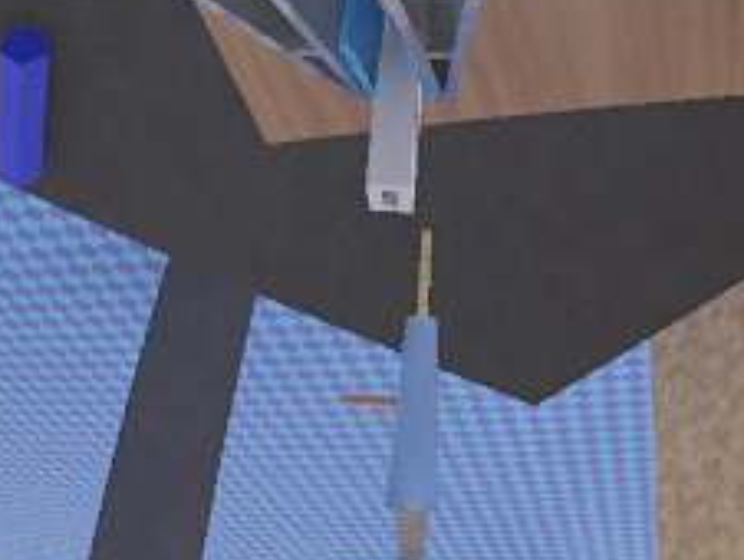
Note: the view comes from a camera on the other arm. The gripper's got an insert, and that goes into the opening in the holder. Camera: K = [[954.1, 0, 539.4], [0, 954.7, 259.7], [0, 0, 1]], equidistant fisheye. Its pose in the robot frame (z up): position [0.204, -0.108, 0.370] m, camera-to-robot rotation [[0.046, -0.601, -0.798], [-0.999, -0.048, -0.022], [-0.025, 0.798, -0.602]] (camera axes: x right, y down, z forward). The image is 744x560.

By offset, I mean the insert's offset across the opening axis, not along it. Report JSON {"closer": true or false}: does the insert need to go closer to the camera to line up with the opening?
{"closer": true}
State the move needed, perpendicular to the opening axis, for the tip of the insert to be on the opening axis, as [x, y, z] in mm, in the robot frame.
[8.6, 5.1, 3.4]
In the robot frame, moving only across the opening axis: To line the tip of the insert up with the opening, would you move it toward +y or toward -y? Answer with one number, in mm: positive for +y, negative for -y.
5
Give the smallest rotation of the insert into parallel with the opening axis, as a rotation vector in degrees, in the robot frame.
[0, 0, 0]
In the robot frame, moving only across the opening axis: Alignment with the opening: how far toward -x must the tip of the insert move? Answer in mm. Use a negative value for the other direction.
-9
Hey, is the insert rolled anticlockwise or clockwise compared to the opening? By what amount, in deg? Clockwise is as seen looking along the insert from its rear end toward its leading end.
Can't tell exactly from this view: somewhere between 10.0° clockwise and 29.0° anticlockwise. A closer look or another angle would help.
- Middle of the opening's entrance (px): [390, 198]
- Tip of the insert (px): [427, 235]
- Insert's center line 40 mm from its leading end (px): [413, 487]
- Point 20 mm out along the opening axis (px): [380, 327]
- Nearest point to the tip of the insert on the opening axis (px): [388, 216]
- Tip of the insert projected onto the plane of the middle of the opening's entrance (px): [428, 219]
